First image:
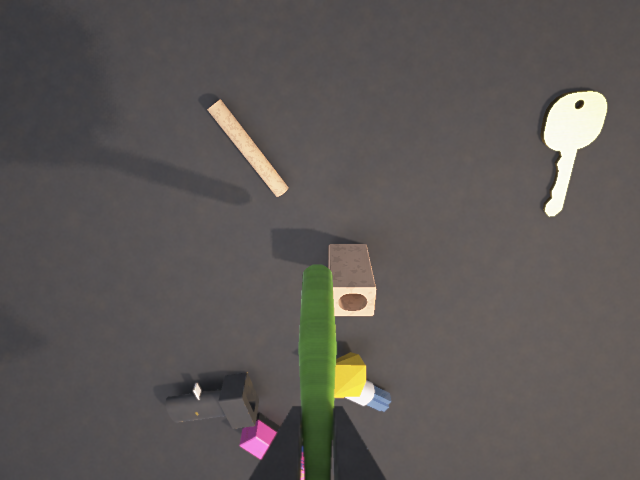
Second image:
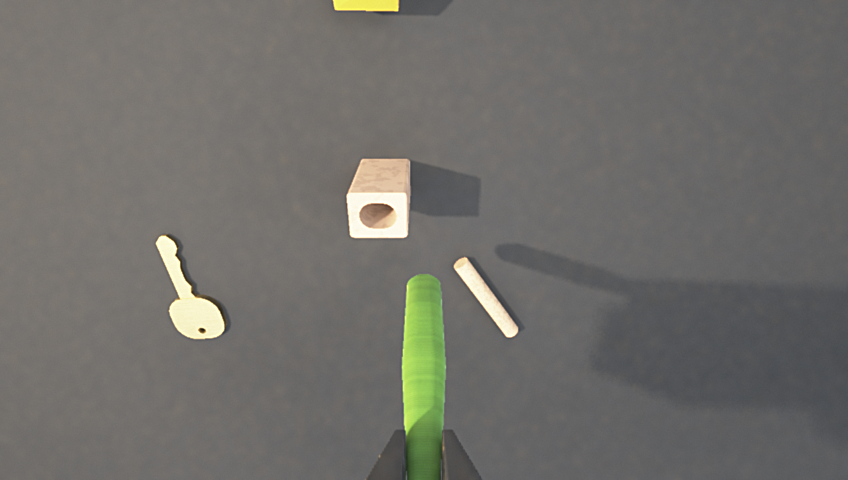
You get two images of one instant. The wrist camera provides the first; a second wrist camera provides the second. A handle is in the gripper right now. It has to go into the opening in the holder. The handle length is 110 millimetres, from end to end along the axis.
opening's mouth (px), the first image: (352, 302)
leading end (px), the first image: (317, 269)
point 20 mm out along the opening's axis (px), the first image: (356, 334)
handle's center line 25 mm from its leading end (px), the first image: (317, 310)
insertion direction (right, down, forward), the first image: [0.00, -0.50, 0.86]
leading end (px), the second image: (424, 280)
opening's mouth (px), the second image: (377, 216)
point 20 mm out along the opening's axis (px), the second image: (371, 244)
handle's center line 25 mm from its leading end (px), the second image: (424, 325)
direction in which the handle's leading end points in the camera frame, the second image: [0.00, -0.47, 0.88]
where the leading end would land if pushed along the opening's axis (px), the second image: (424, 270)
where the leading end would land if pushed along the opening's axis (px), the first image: (317, 261)

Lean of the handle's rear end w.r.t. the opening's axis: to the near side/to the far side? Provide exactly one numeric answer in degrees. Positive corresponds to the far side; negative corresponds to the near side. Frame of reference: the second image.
0.0

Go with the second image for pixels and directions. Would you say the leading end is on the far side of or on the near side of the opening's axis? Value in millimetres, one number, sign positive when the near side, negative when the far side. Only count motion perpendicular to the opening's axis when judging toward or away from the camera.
-20.3

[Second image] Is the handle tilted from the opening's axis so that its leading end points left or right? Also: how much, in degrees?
0.0 deg

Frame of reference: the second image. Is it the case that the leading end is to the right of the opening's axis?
yes

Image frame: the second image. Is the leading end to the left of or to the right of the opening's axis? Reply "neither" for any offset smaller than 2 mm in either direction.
right
